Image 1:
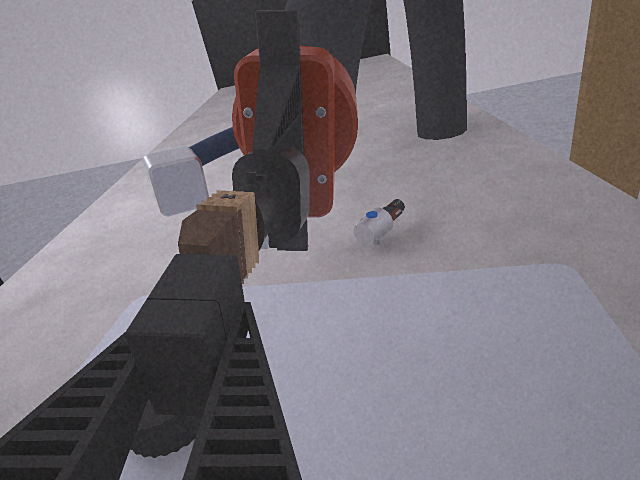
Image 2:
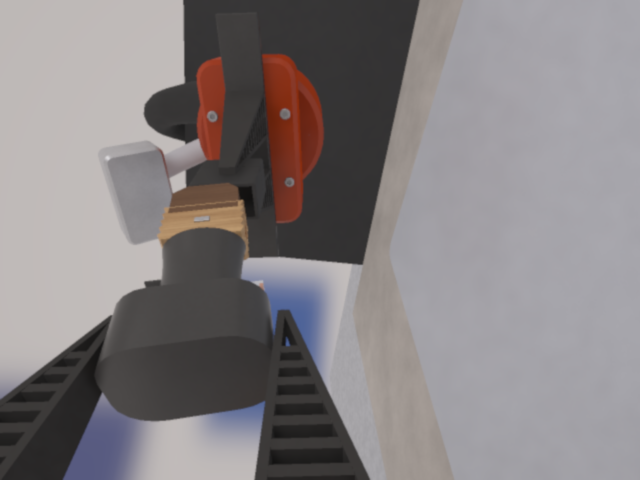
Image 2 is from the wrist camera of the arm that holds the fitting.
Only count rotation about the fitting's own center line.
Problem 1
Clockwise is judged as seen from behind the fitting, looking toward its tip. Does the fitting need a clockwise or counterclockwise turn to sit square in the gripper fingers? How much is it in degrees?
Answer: counterclockwise, 1 degree
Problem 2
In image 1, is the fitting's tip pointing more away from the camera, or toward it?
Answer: toward
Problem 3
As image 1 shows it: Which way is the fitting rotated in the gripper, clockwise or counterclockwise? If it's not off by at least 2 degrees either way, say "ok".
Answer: ok
